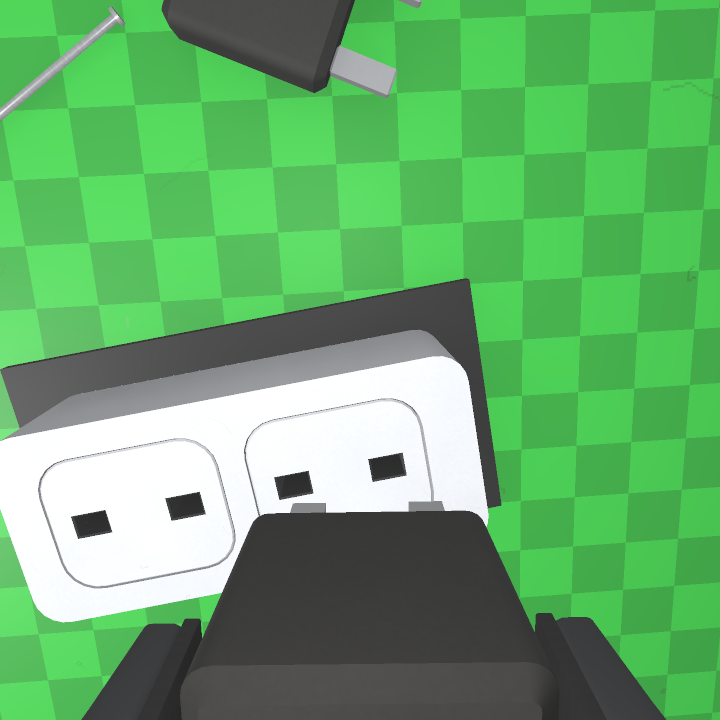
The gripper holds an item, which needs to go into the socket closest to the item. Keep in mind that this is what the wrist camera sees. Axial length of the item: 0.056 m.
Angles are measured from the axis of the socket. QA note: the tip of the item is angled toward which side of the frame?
Right
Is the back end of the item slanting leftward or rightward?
It slants leftward.
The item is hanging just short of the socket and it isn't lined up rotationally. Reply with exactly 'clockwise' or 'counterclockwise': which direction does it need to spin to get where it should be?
counterclockwise
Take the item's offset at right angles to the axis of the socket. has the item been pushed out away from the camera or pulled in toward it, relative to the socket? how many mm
pulled in toward the camera, 2.7 mm
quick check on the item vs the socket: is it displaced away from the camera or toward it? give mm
toward the camera, 2.7 mm
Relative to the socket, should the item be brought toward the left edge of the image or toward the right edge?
It should be brought toward the left edge.
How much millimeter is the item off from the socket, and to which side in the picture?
5.0 mm to the right
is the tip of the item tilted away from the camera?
yes
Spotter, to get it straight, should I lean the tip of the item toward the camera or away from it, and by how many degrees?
Toward the camera, 4°
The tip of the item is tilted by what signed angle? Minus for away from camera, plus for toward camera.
-4°
